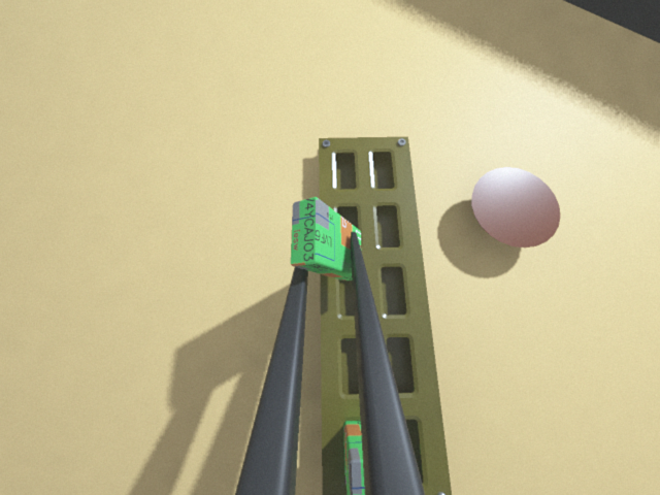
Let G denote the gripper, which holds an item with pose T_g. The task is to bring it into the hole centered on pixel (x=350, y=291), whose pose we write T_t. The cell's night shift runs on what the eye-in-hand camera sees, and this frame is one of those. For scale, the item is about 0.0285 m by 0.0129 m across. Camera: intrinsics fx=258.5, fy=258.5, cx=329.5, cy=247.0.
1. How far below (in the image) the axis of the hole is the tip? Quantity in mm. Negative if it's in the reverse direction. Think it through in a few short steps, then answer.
Tip at x=351, y=255, hole at x=350, y=291
Gap along the axis ≈ 14.5 mm
Pushed straight in, it lands at x=349, y=260
Its miss has a component of 30.1 px up in the image
Scale that way ≈ 1.61 px/mm
Offset = 30.1 / 1.61 = 18.7 mm
Answer: -18.7
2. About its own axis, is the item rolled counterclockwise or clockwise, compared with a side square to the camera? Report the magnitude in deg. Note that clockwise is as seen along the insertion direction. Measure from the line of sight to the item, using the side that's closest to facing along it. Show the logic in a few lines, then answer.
Across its tip, its midline runs from x=350, y=232 to x=351, y=278
Square to the camera, that would run from x=362, y=234 to x=340, y=276
So it's rolled about 31° counterclockwise
Answer: counterclockwise, 31 degrees
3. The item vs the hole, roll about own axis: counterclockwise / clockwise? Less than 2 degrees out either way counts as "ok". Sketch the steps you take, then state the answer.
Across its tip, its midline runs from x=350, y=232 to x=351, y=278
Matched to the hole, that would run from x=350, y=233 to x=352, y=278
So it's rolled about 1° clockwise
Answer: ok
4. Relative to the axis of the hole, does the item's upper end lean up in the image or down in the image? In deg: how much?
down, 1 degree
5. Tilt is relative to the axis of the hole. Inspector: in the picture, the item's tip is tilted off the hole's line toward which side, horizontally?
Right
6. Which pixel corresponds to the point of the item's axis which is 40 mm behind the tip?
x=315, y=236
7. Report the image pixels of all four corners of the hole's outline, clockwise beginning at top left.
x=338, y=267, x=360, y=267, x=363, y=315, x=340, y=316
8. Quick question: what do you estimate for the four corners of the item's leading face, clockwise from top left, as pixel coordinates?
x=341, y=234, x=359, y=231, x=361, y=278, x=342, y=279
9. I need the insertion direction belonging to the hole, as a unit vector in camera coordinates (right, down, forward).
[0.00, 0.27, 0.96]
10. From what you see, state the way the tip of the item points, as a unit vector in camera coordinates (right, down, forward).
[0.47, 0.23, 0.85]
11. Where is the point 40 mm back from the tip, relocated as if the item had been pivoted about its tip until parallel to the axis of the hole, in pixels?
x=358, y=232
